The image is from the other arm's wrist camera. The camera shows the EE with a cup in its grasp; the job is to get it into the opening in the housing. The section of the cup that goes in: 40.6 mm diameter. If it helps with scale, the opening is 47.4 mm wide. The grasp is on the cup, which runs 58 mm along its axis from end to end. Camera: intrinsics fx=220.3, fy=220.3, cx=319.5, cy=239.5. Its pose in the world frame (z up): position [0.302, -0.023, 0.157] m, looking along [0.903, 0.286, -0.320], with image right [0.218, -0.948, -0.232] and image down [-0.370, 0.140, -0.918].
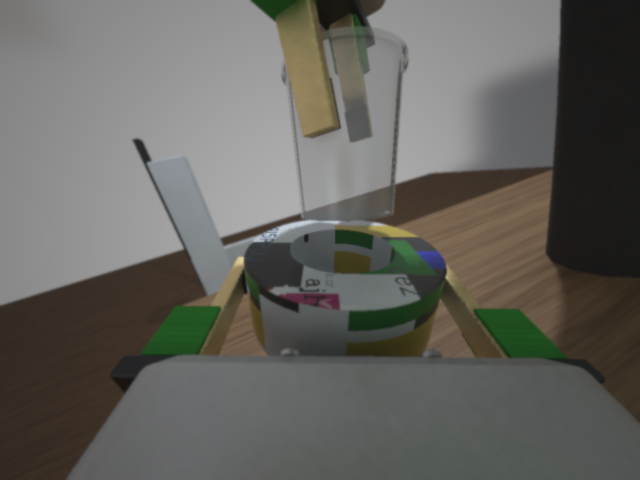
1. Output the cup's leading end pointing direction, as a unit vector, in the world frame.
[-0.16, 0.15, -0.98]
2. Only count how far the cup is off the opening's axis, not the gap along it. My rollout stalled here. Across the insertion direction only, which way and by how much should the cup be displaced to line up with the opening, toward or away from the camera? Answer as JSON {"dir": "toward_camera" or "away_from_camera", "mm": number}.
{"dir": "toward_camera", "mm": 5.3}
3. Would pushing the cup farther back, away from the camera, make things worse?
Yes
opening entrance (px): (341, 246)
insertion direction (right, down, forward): [-0.01, 0.92, 0.38]
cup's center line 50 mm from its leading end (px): (343, 92)
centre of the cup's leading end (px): (346, 214)
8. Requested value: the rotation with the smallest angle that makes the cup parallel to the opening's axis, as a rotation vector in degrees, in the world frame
[5, -9, -2]
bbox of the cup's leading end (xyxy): [301, 210, 392, 221]
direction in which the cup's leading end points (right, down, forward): [0.05, 0.98, 0.21]
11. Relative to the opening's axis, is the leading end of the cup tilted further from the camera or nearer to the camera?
nearer
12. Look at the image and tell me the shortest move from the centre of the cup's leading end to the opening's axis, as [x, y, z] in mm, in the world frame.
[-5.5, 0.8, 0.2]
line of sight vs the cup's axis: 84 degrees
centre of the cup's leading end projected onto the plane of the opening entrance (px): (344, 242)
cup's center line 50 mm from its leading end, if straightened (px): (353, 84)
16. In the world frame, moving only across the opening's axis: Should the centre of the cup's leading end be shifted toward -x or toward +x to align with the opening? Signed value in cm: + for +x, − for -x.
-0.55
